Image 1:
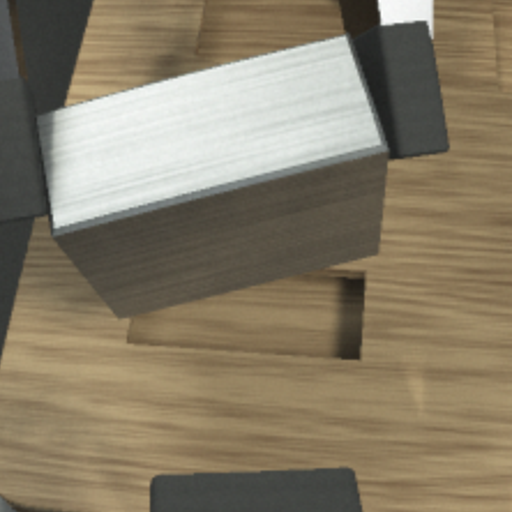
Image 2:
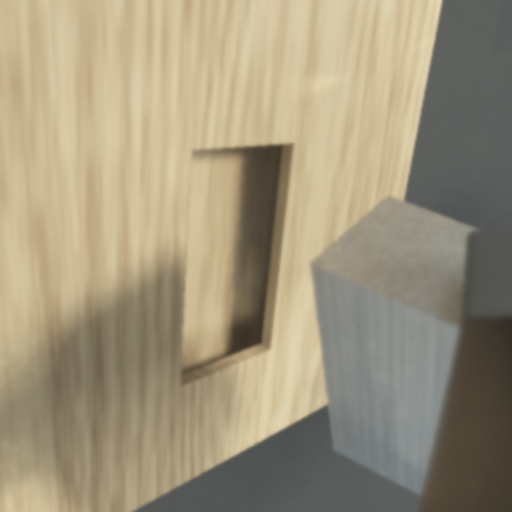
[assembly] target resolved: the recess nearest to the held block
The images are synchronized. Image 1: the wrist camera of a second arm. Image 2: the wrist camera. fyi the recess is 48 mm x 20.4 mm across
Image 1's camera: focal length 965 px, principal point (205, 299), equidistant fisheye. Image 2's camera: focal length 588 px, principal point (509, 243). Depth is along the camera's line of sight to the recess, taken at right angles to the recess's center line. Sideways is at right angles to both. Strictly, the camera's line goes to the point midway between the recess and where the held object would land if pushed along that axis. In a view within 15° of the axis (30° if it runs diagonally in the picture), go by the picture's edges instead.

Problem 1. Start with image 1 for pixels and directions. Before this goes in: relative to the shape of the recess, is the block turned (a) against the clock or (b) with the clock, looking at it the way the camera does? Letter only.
a
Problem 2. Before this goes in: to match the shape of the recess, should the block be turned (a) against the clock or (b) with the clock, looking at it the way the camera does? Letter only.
b
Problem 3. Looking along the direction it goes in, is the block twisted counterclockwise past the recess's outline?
Yes.
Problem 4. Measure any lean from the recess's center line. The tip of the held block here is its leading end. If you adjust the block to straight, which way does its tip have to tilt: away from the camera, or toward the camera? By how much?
Toward the camera, 11 degrees
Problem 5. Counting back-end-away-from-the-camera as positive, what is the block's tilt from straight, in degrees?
-11 degrees
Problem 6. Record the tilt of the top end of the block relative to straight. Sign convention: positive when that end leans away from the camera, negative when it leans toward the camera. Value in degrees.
-11°
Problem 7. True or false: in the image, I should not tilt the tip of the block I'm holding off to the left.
False
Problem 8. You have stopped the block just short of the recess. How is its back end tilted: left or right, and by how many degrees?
Left, 3°
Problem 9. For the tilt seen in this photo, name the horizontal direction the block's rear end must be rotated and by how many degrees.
Right, 3°
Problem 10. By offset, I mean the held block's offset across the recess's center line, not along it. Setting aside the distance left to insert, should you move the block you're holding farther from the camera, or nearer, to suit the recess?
Farther
